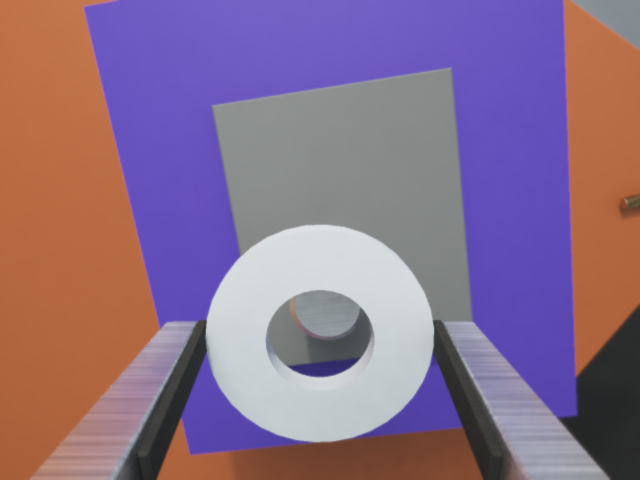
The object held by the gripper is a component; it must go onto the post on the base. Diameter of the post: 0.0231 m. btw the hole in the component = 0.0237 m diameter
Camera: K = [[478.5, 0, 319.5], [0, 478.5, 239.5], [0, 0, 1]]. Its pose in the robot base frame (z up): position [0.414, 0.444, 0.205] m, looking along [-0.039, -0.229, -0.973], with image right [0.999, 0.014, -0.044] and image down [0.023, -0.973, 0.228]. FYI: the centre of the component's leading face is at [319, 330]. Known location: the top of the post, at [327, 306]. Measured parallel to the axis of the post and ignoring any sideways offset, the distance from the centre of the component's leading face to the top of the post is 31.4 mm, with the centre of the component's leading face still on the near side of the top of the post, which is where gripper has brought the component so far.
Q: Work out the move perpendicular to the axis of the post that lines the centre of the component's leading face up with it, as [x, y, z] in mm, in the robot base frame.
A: [1.0, -6.3, 0.0]

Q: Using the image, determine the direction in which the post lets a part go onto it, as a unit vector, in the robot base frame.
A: [0.00, 0.00, -1.00]

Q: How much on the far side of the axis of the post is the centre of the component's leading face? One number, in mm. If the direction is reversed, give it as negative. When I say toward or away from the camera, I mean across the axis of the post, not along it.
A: -6.2

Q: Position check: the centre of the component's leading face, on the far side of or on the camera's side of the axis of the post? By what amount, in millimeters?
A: Camera's side, 6.2 mm

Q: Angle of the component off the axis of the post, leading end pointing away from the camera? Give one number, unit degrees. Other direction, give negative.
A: 0

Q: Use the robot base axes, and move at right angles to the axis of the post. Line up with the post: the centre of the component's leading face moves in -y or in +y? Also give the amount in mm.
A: -y, 6.3 mm

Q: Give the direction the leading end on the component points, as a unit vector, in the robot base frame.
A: [-0.05, 0.00, -1.00]

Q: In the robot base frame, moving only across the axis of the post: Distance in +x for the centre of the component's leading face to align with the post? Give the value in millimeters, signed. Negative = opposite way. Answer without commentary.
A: 1.0

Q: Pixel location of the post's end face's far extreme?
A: [324, 336]

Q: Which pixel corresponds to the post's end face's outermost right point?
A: [359, 309]

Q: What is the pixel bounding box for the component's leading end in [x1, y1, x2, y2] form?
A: [211, 224, 427, 426]

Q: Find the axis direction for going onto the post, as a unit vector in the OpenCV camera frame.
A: [0.04, -0.23, 0.97]

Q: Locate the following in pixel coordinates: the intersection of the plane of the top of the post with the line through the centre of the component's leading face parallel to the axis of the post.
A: [324, 286]
